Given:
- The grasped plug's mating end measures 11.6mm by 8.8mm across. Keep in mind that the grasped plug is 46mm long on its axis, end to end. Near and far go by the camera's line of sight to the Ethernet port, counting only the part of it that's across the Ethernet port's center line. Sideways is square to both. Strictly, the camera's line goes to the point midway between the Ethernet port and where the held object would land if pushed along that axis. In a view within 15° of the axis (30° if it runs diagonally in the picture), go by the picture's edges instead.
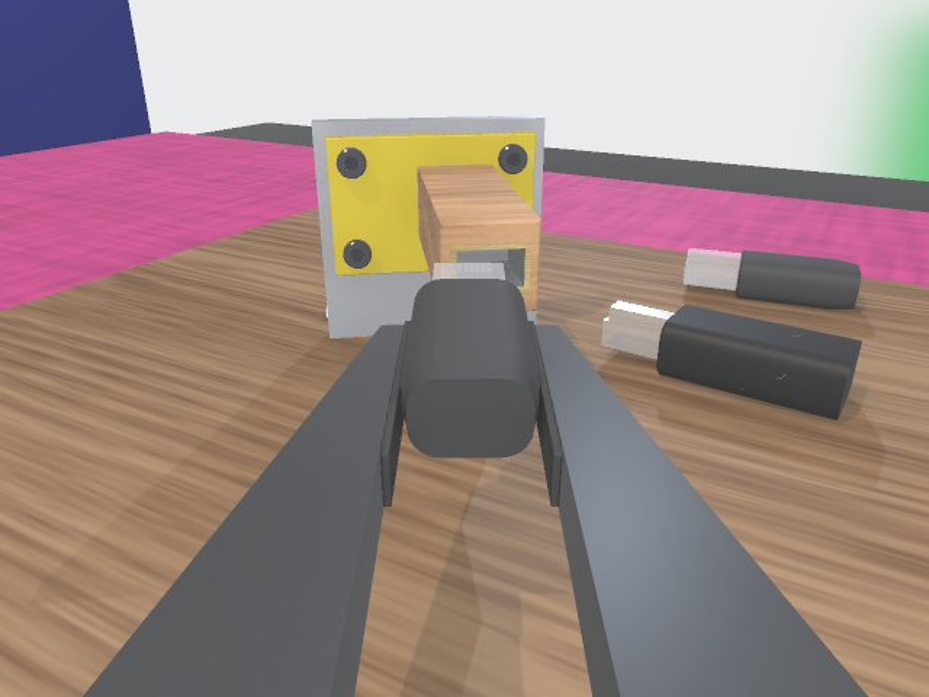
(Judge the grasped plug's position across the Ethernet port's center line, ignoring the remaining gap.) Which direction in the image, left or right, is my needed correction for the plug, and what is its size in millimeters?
Right, 4 mm
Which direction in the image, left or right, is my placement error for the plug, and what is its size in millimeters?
Left, 4 mm
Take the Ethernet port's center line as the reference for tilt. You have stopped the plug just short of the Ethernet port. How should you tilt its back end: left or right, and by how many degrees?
Right, 7°
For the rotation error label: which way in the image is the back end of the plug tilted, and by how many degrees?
Left, 7°
